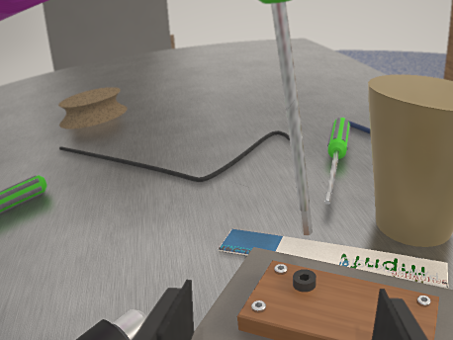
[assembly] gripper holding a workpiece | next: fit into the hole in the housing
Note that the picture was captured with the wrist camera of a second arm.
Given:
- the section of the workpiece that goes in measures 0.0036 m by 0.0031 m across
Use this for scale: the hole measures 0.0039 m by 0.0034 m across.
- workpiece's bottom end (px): (307, 232)
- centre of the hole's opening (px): (304, 276)
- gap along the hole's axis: 17.4 mm
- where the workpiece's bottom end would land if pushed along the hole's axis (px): (306, 274)

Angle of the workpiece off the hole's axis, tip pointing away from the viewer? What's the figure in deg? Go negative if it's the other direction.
6

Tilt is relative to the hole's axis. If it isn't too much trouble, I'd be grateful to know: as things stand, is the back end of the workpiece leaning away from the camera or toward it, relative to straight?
Toward

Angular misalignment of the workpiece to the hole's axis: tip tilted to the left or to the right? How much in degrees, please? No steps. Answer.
right, 6°

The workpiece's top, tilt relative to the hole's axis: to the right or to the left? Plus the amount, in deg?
left, 6°

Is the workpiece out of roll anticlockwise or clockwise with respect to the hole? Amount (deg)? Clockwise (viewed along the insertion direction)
Hard to tell from this view: probably between 10° clockwise and 26° anticlockwise. A closer look or another angle would help.

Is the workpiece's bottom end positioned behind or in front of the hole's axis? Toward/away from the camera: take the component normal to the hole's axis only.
behind

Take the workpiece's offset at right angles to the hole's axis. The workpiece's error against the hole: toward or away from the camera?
Away
